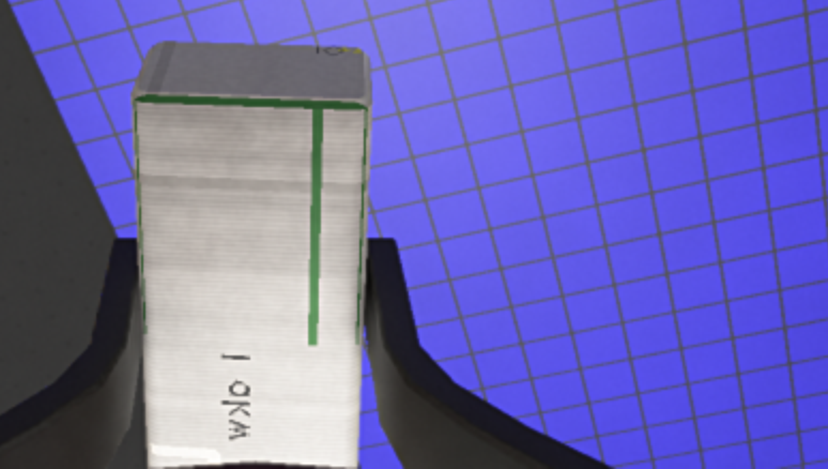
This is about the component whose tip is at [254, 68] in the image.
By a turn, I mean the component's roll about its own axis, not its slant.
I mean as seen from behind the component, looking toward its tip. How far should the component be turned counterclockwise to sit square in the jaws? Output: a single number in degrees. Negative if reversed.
-4
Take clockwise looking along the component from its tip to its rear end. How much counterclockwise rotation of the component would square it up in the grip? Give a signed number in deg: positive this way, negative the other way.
4
